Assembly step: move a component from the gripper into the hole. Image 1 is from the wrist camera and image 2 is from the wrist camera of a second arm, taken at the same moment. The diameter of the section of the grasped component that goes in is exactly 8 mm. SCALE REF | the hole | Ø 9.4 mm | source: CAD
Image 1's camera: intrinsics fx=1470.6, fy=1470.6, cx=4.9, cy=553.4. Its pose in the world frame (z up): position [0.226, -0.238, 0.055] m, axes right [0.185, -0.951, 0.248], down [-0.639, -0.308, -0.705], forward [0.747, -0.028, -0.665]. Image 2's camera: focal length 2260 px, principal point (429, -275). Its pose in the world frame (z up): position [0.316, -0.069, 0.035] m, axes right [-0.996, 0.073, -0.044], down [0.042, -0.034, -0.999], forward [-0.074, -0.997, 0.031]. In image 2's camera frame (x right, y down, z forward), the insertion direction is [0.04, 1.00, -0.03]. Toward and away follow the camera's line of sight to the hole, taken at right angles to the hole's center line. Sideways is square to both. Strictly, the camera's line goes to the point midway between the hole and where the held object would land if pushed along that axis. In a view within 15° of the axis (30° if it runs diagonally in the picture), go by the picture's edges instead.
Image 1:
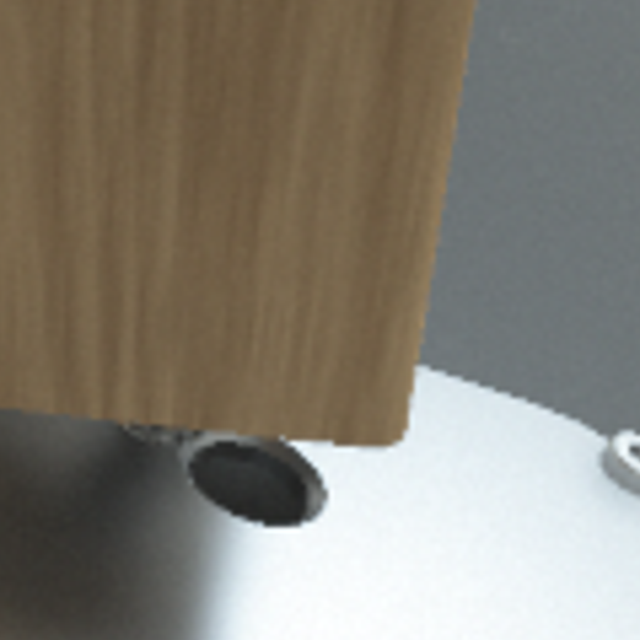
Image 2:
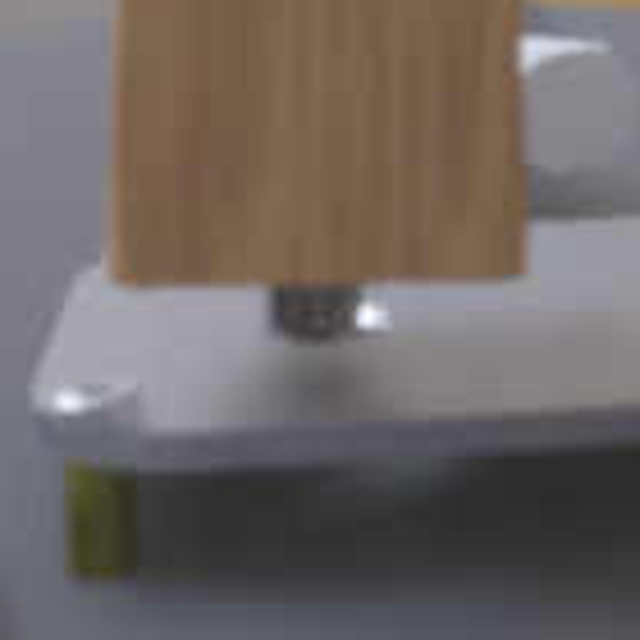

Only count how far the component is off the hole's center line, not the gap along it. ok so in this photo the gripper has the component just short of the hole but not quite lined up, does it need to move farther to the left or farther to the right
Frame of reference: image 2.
farther to the right
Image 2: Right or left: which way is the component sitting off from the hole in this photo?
left
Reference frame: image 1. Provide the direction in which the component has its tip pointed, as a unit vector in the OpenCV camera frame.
[0.01, 0.73, 0.68]
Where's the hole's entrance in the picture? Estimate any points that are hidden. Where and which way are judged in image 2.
(324, 323)
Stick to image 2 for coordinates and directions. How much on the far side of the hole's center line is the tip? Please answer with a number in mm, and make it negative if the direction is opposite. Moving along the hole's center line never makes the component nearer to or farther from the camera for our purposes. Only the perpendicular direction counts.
-7.6
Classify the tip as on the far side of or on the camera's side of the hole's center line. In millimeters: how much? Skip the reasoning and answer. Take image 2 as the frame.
camera's side, 7.6 mm
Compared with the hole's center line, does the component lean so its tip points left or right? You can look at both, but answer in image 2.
left
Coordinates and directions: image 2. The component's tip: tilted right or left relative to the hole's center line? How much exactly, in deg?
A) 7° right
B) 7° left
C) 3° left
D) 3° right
C
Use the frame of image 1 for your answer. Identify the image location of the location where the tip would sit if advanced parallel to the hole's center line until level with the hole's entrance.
(158, 434)
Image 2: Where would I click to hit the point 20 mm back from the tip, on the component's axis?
(314, 83)
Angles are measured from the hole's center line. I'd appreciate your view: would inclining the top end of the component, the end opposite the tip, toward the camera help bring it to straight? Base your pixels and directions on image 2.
No
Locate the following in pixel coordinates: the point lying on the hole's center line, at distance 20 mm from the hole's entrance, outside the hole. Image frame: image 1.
(366, 243)
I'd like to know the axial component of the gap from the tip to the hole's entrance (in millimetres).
1.9 mm
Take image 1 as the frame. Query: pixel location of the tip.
(166, 414)
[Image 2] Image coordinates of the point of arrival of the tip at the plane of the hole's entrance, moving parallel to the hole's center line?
(314, 346)
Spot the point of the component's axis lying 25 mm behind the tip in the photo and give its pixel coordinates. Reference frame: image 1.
(193, 90)
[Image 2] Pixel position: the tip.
(313, 322)
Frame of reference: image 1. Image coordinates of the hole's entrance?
(254, 474)
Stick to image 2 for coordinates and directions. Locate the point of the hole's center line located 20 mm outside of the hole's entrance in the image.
(314, 78)
